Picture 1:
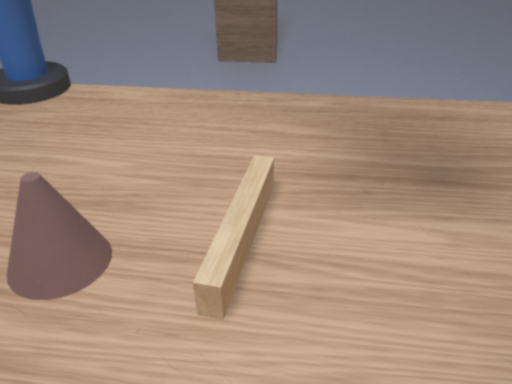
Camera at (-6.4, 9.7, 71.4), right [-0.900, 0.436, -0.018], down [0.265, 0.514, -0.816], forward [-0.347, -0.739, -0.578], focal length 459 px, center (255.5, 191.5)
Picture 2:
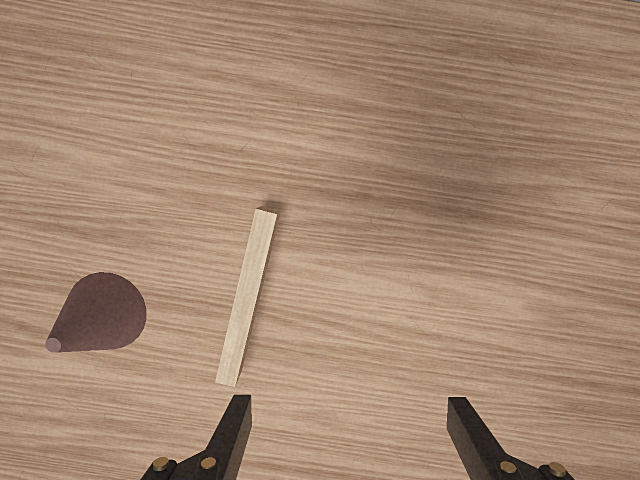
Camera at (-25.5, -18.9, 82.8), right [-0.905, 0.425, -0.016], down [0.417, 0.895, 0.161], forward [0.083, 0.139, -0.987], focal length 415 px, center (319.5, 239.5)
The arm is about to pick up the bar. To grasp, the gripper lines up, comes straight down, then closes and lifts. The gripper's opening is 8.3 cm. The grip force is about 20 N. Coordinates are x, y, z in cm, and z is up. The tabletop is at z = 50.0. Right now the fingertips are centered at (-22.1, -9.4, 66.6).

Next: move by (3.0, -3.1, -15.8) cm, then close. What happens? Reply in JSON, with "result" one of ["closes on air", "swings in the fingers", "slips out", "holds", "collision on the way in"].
{"result": "holds"}
